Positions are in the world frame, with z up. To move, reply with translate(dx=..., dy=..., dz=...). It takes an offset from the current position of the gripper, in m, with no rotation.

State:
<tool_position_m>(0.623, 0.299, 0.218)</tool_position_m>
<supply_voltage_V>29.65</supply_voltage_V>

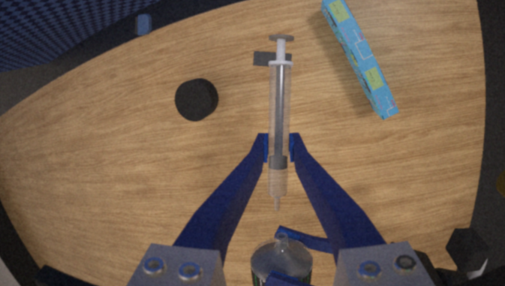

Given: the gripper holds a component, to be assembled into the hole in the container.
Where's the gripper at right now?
(0.623, 0.299, 0.218)
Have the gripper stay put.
translate(dx=0.000, dy=0.000, dz=0.000)
